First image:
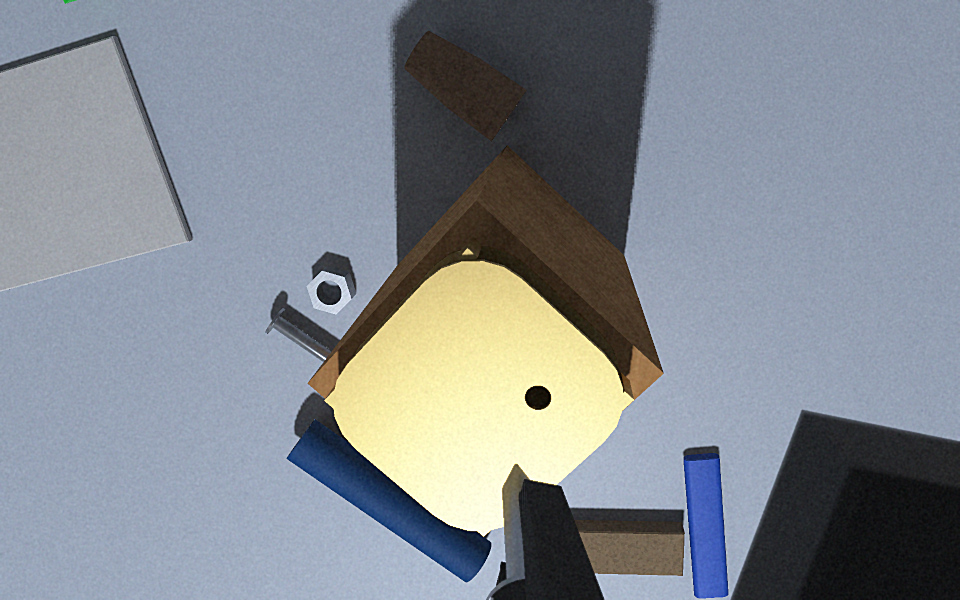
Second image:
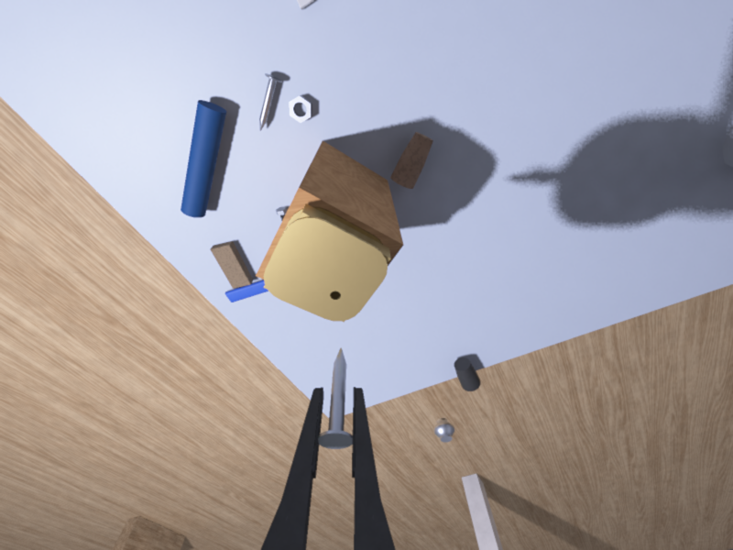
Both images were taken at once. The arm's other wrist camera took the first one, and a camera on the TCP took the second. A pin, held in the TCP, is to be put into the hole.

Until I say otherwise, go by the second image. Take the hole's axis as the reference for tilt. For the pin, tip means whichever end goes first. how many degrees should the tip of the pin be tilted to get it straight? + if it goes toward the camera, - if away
-6°
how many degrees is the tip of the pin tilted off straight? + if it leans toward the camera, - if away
+6°
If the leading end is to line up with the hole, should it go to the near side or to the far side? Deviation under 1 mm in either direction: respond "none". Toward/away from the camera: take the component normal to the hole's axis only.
far side
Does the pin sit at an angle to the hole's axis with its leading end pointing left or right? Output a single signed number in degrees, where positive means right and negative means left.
0
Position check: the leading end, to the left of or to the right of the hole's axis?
right
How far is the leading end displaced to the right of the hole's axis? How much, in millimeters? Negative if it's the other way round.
4.9
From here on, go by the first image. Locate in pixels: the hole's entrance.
[538, 397]
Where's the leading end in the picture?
[516, 465]
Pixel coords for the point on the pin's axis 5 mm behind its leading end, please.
[517, 480]
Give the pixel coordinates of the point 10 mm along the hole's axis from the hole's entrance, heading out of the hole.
[537, 416]
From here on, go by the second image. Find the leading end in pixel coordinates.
[341, 348]
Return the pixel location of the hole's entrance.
[335, 295]
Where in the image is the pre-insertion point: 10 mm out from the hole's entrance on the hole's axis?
[334, 306]
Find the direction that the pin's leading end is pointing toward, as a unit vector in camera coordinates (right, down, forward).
[-0.01, -0.63, 0.78]
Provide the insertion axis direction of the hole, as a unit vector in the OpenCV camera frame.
[-0.02, -0.55, 0.84]
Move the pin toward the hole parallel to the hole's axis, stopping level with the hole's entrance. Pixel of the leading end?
[344, 289]
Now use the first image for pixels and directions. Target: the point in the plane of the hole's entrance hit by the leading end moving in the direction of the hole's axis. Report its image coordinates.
[525, 372]
